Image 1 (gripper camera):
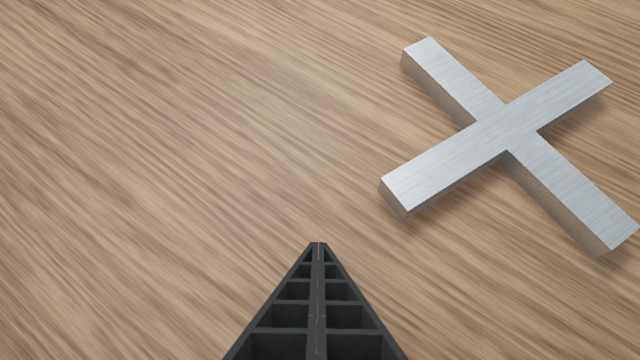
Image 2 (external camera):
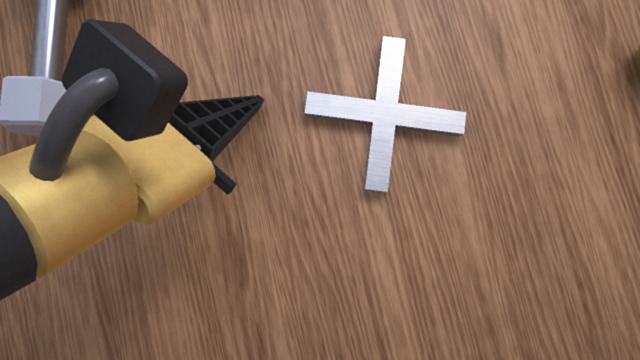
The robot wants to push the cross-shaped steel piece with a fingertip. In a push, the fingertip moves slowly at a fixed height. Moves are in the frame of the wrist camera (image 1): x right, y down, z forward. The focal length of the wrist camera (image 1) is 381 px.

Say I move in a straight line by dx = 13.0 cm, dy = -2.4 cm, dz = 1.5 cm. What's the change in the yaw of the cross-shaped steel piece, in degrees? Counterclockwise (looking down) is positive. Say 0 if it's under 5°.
17
